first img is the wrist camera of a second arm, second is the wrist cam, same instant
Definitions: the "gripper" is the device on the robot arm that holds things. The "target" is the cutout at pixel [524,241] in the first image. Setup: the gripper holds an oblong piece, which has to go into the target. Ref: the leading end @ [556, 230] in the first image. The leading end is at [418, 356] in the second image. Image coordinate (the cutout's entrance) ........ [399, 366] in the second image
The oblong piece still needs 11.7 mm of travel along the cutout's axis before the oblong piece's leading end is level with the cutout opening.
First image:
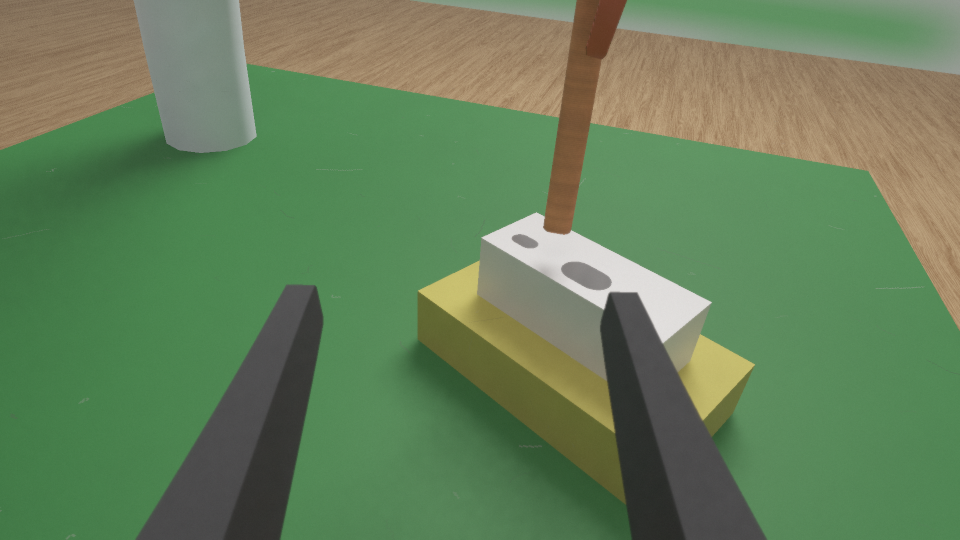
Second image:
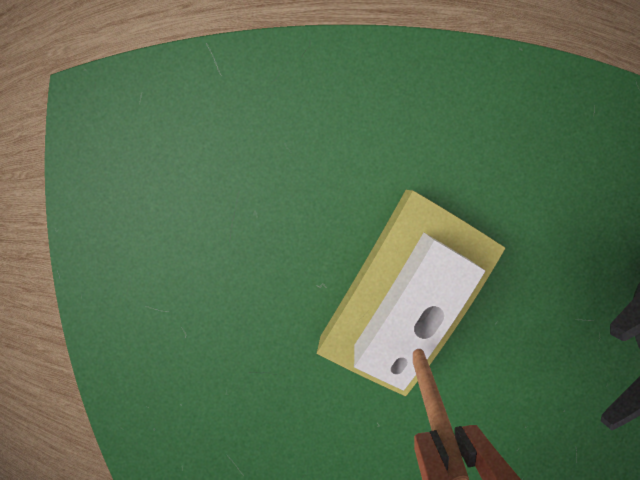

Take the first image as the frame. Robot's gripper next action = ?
Roll the oblong piece 33.4 degrees clockwise, as seen from its tail end. Shift the oblong piece 11 mm left and 9 mm to the far side. Then guide it straight in.
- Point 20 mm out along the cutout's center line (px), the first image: [531, 194]
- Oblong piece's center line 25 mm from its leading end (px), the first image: [567, 165]
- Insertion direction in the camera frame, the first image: [-0.07, 0.82, 0.57]
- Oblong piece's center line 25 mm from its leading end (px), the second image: [426, 383]
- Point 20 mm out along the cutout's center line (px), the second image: [403, 386]
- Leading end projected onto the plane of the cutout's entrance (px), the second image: [414, 346]
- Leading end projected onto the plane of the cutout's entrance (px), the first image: [552, 257]

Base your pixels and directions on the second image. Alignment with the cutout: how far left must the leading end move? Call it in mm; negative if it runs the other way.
11
